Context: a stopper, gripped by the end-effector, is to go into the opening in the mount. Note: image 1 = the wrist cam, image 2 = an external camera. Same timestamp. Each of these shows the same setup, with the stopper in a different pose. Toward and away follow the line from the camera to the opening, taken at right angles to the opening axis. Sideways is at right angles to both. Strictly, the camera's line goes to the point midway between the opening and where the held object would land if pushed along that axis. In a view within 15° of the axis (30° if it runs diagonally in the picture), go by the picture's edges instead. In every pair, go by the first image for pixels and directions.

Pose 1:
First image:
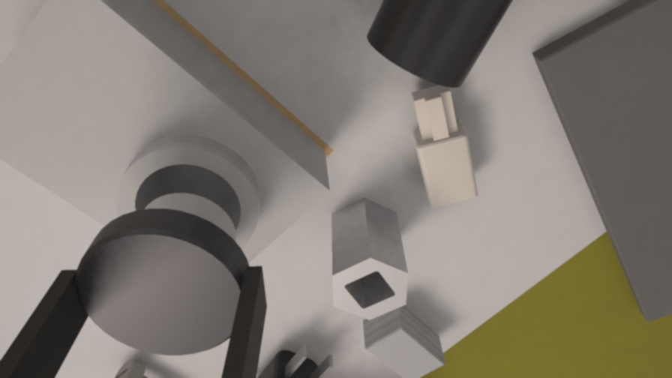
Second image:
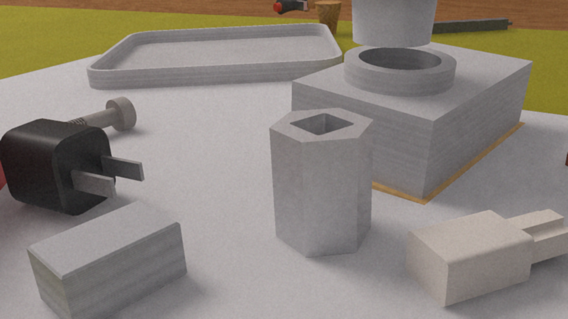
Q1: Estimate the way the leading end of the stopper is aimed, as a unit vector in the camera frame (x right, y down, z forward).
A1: [0.00, -0.52, 0.85]

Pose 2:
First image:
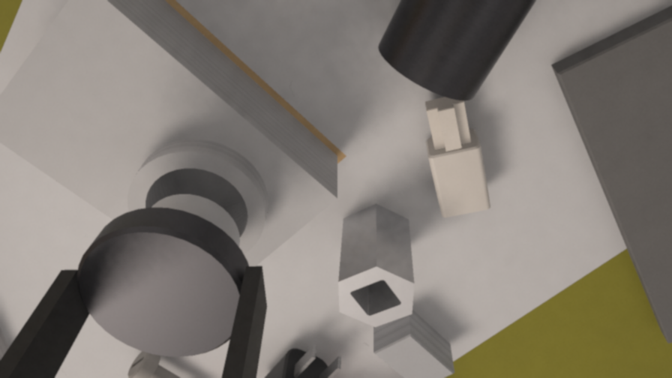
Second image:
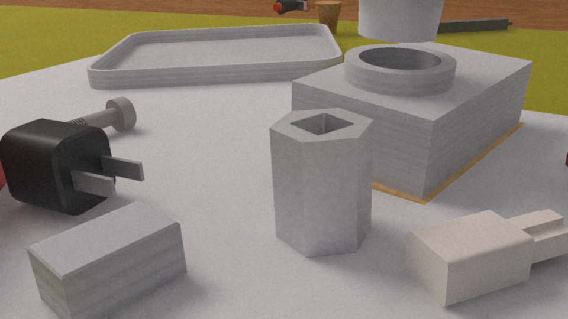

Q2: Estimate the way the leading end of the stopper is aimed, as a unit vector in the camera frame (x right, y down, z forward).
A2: [0.05, -0.50, 0.87]

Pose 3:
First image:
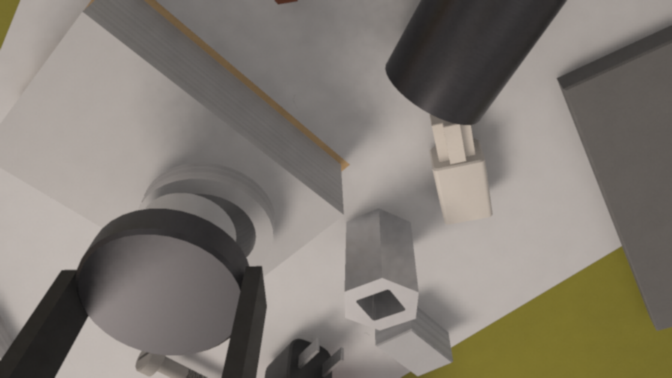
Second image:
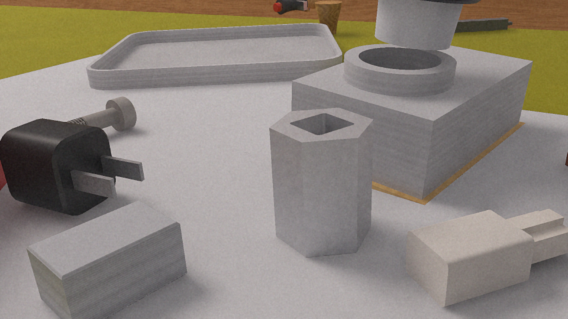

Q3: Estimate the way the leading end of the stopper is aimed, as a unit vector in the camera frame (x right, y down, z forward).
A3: [0.00, -0.52, 0.85]

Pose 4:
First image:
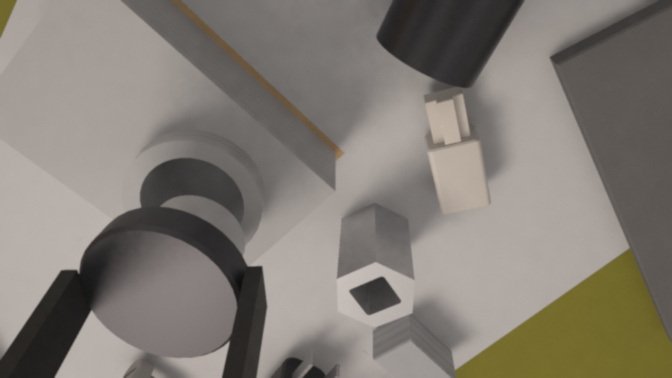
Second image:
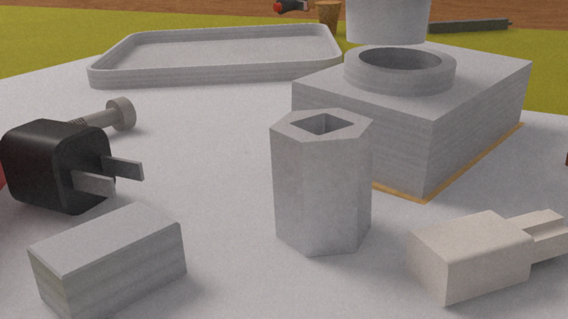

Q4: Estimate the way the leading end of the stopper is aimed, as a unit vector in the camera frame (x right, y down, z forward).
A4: [0.13, -0.47, 0.87]
